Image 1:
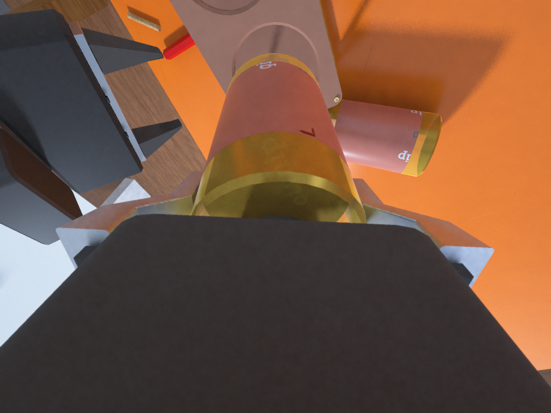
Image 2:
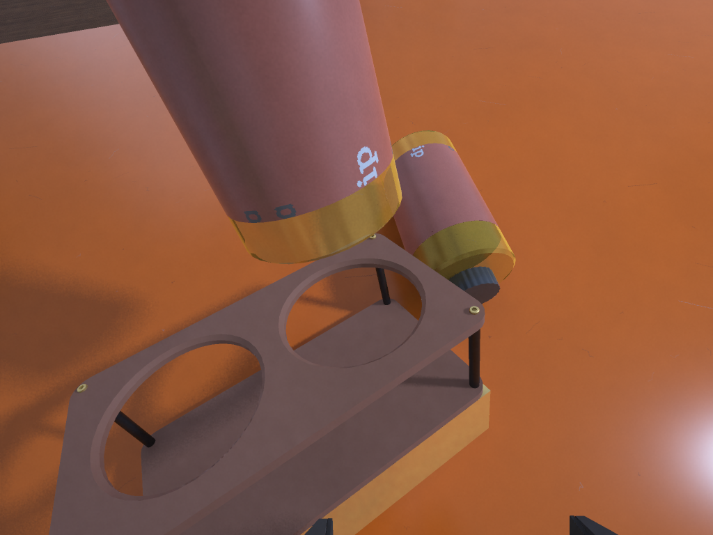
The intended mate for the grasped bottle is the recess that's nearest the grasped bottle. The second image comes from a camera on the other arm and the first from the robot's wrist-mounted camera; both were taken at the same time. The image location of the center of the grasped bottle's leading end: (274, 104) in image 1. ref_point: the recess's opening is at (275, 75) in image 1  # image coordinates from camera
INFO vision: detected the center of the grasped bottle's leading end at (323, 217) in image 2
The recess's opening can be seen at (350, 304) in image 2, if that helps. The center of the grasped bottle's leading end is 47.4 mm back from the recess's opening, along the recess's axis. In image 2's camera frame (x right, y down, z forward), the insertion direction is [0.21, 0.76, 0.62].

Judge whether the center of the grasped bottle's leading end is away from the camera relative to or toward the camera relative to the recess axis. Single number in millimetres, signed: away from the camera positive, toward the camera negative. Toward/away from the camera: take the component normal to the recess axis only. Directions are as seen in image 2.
0
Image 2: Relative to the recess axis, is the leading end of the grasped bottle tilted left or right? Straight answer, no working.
right
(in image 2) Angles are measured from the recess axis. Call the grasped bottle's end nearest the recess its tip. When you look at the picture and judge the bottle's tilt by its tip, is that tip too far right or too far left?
The tip is too far right.
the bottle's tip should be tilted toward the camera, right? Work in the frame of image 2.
no
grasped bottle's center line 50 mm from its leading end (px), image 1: (275, 145)
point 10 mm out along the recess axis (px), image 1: (275, 80)
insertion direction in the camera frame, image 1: [0.04, -0.76, 0.65]
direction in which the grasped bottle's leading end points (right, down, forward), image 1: [-0.02, -0.71, 0.70]
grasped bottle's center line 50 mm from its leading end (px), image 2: (269, 75)
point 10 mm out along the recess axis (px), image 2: (345, 289)
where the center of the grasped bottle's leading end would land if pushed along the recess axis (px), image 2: (350, 304)
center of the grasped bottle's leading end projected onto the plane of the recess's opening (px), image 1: (276, 75)
